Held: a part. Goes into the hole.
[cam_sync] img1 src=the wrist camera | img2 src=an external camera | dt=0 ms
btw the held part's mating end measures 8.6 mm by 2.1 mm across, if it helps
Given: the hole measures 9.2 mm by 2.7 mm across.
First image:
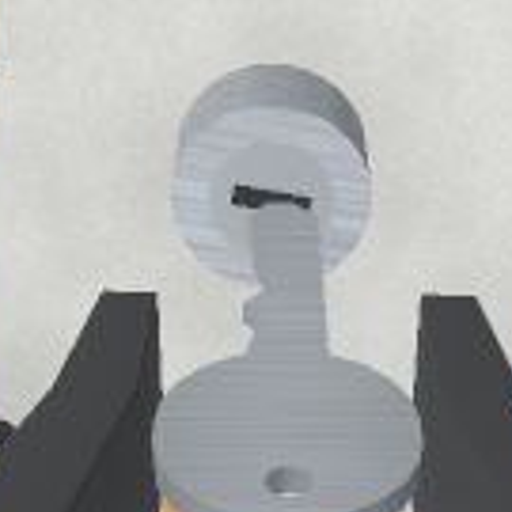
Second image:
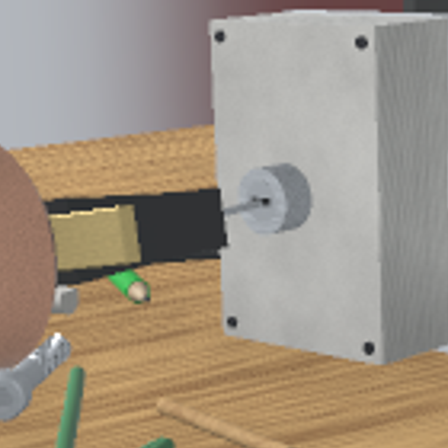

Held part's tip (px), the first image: [279, 210]
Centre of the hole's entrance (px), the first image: [271, 201]
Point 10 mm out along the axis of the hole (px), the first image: [271, 241]
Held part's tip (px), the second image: [259, 202]
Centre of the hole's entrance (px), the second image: [261, 201]
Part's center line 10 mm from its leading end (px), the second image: [239, 208]
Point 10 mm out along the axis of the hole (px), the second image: [241, 206]
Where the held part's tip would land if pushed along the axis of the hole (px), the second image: [263, 202]
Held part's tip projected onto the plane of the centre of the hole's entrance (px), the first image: [279, 202]

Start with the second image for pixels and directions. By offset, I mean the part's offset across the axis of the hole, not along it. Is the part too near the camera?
Yes

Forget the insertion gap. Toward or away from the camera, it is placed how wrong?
Too much toward the camera

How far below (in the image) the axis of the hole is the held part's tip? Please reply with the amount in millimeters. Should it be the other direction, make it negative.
0.2

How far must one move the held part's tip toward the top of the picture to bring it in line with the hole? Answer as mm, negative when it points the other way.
0.2

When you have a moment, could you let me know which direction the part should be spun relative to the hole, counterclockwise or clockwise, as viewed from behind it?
Clockwise
